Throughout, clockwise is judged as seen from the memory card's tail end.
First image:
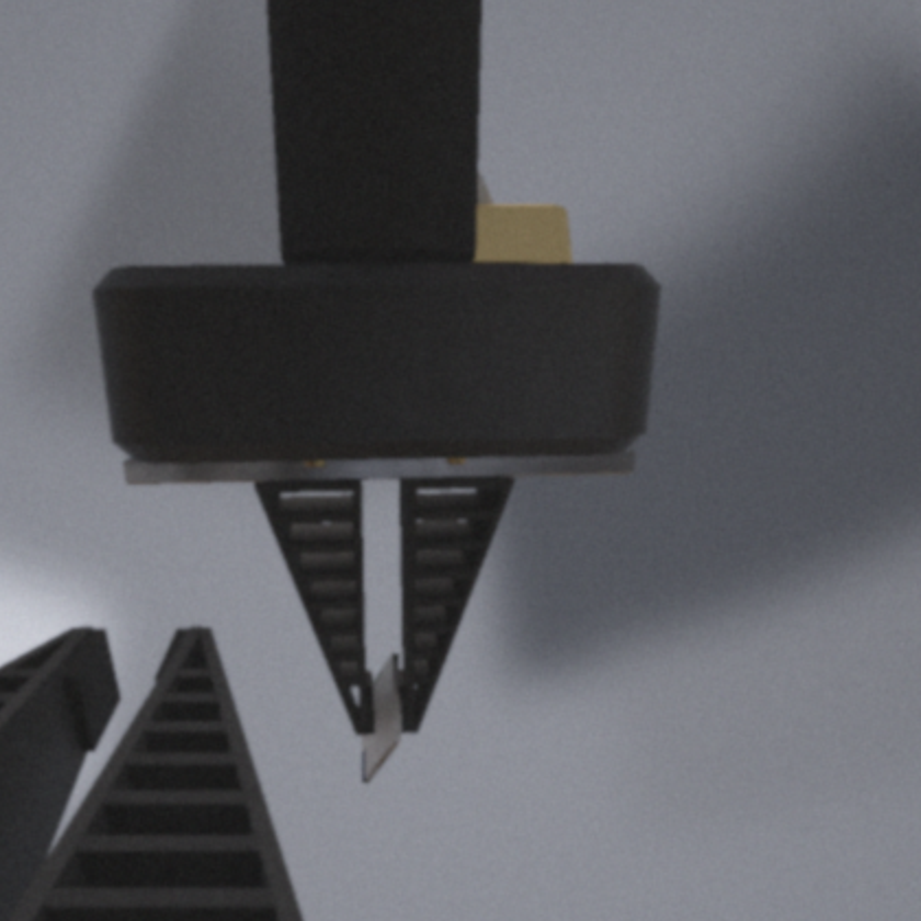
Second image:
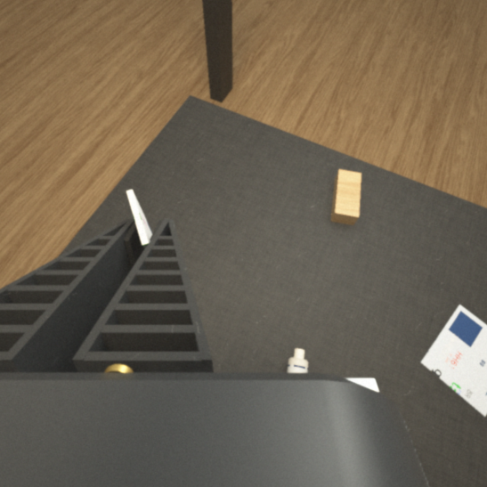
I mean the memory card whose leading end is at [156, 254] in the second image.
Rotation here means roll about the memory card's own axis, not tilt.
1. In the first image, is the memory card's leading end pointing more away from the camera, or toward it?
toward

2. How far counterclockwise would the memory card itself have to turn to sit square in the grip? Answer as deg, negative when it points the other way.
-22

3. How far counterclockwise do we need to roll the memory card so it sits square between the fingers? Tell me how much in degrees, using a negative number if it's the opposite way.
-22
